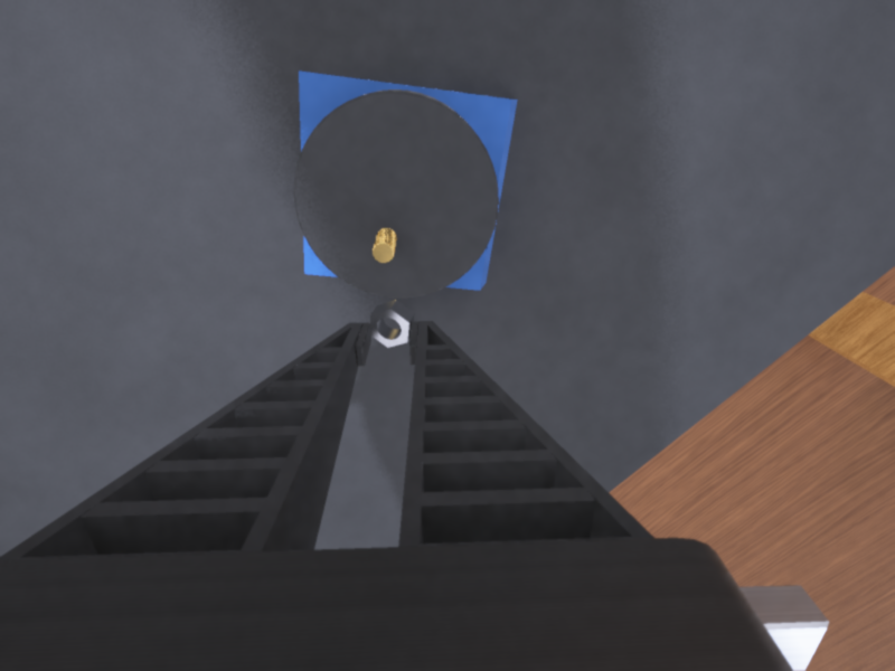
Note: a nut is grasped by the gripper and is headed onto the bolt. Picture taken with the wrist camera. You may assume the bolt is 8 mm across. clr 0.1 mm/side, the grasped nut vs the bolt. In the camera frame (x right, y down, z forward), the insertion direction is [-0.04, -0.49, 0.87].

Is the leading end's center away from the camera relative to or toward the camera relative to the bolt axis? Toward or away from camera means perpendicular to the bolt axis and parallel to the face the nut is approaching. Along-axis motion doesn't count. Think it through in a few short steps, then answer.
Leading end at (395, 318), bolt at (383, 253)
Gap along the axis ≈ 26.0 mm
Pushed straight on, it lands at (398, 287)
Its miss has a component of 31.2 px away from the camera
Scale that way ≈ 2.5 px/mm
Offset = 31.2 / 2.5 = 12.5 mm
Answer: Away
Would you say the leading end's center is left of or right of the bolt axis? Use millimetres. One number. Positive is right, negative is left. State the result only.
7.9
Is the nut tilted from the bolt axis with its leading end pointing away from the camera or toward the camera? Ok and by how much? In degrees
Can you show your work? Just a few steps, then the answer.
Leading end at (395, 318)
10 mm back along its center line: (386, 333)
If it were straight, that would be at (393, 333)
The difference has a component of 2.4 px away from the camera
At about 2.77 px/mm, that's 2.4 / 2.77 = 0.9 mm
Its tail end leans asin(0.9 / 10) = 5° that way, so its leading end points toward the camera
Answer: Toward, 5°
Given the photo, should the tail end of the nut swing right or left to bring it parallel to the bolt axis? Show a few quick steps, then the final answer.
Leading end at (395, 318)
10 mm back along its center line: (386, 333)
If it were straight, that would be at (393, 333)
The difference has a component of 7.0 px left
At about 3.19 px/mm, that's 7.0 / 3.19 = 2.2 mm
Its tail end leans asin(2.2 / 10) = 13° that way, so its leading end points right
Answer: Right
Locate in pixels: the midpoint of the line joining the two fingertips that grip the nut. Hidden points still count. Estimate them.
(391, 331)
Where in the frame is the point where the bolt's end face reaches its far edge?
(381, 262)
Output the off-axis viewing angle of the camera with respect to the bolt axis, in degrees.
20°
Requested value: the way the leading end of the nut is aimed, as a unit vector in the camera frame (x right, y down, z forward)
[0.19, -0.51, 0.84]
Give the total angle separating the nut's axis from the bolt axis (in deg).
14°
